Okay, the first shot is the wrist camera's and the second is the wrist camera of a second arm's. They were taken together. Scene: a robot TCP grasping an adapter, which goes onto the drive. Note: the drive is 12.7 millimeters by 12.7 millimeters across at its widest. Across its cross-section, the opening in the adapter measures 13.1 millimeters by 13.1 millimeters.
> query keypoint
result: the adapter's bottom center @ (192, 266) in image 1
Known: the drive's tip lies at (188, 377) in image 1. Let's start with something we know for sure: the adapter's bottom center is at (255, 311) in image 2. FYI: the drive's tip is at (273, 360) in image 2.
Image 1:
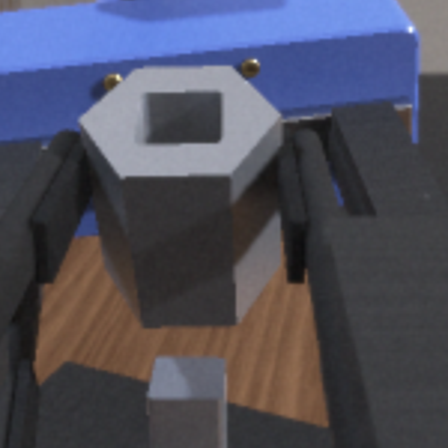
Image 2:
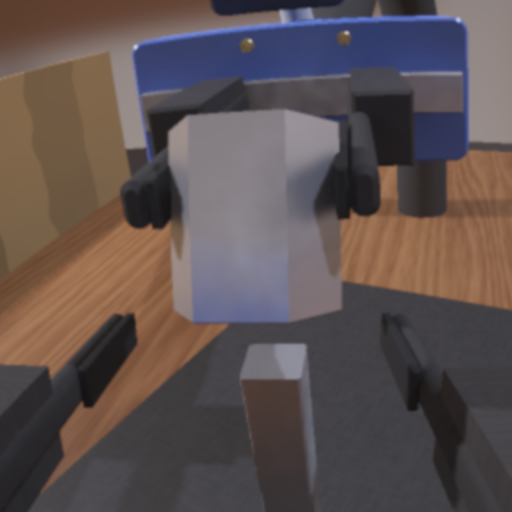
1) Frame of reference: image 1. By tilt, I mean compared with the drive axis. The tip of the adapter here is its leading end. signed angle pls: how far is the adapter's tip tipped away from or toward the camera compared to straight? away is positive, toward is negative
+21.3°
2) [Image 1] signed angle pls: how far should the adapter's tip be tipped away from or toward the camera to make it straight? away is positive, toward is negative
-21.3°
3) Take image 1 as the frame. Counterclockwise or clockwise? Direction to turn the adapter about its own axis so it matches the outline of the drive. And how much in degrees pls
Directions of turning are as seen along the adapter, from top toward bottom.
Clockwise, 1.3°
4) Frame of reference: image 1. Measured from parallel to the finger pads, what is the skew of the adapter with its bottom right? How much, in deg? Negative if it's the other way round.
1.5
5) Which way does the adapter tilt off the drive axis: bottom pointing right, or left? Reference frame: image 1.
Right
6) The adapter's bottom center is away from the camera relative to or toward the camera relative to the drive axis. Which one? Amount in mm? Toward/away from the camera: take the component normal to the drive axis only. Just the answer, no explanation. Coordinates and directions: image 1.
Away, 8.3 mm
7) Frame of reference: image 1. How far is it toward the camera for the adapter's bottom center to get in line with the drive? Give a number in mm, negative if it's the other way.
8.3
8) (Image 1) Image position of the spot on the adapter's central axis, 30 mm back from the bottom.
(181, 135)
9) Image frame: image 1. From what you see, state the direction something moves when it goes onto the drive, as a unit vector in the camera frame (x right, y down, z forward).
[0.00, 0.96, 0.29]
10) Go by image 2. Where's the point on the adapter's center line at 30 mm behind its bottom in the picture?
(251, 146)
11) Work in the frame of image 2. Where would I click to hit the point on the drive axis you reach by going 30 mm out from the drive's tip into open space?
(257, 227)
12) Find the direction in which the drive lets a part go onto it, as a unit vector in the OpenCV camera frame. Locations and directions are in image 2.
[0.09, 0.87, 0.49]
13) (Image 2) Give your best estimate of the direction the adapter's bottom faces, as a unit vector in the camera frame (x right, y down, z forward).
[0.02, 0.99, 0.15]
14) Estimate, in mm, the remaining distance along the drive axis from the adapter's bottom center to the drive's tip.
17.0 mm
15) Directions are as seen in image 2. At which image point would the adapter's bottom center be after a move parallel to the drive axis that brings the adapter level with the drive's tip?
(265, 385)
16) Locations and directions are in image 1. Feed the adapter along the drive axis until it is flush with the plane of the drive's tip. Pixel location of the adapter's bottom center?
(194, 351)
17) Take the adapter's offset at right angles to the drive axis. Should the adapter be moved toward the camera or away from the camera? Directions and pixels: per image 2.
away from the camera
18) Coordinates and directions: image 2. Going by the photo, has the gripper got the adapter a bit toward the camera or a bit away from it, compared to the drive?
A bit toward the camera, 8.0 mm.
